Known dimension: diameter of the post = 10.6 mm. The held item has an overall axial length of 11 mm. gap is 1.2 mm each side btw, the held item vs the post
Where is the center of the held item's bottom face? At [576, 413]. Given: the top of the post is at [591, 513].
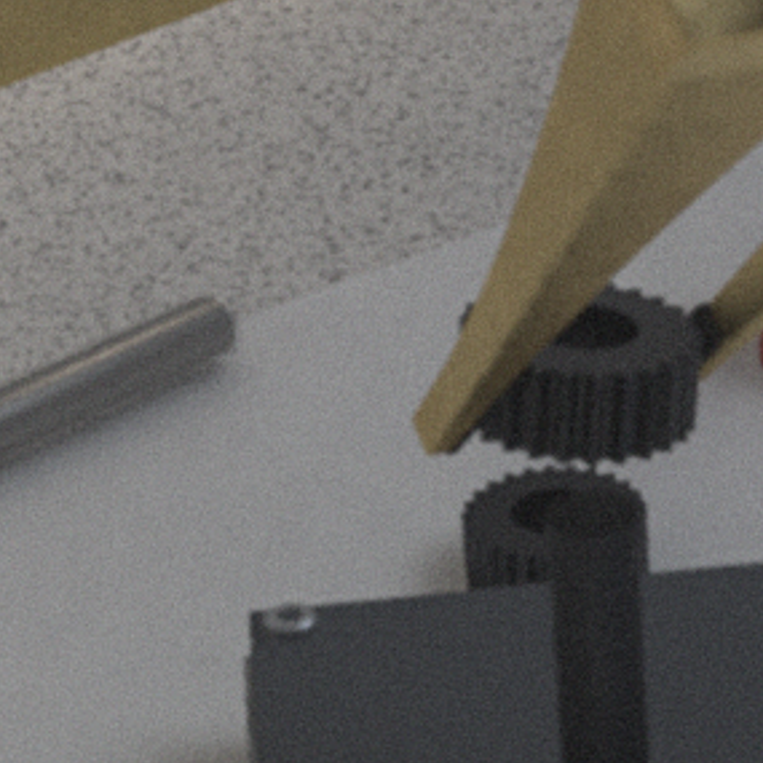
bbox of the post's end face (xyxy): [545, 490, 637, 537]
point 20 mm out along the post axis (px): [582, 359]
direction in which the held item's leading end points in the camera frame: [-0.11, 0.86, 0.49]
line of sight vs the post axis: 59°
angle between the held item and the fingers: 41°
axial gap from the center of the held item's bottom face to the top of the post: 12 mm
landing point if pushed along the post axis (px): [582, 507]
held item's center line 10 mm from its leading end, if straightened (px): [571, 335]
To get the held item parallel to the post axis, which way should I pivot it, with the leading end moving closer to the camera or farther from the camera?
farther
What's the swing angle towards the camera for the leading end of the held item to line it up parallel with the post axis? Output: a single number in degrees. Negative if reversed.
-4
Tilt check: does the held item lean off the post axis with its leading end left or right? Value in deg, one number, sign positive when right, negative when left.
-6
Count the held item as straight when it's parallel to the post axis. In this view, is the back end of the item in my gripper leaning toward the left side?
No
